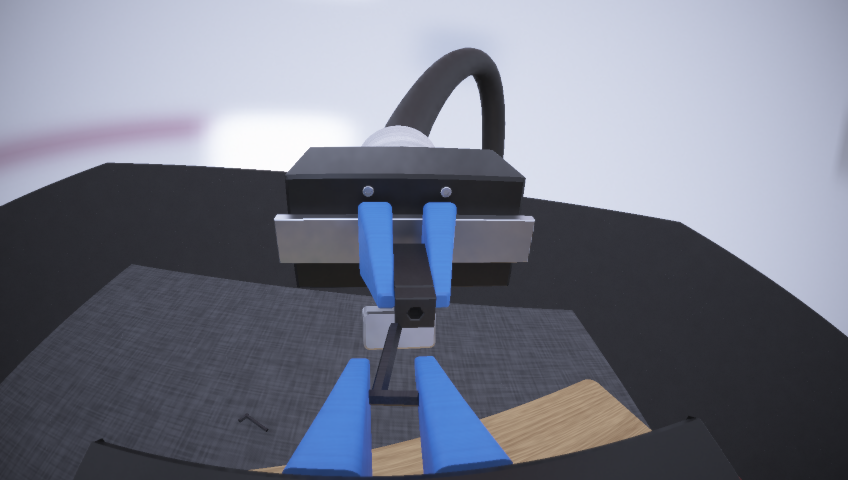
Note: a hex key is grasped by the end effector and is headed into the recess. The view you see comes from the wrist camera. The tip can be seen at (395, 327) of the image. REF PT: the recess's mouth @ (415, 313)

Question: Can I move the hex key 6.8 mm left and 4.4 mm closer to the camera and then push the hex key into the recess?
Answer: No. That move goes the wrong way. Tilt the hex key's rear end 11 degrees right, pivoting on its tip. Turn it 9 degrees clockwise, as seen from its rear end. Move the hex key 6.8 mm right and 4.4 mm closer to the camera. Then guide it straight in.
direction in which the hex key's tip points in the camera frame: [0.09, -0.41, 0.91]
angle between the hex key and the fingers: 11 degrees
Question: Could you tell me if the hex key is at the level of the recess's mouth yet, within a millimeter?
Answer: yes
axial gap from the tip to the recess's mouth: 0.5 mm
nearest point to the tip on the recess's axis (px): (415, 314)
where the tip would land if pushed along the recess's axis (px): (395, 326)
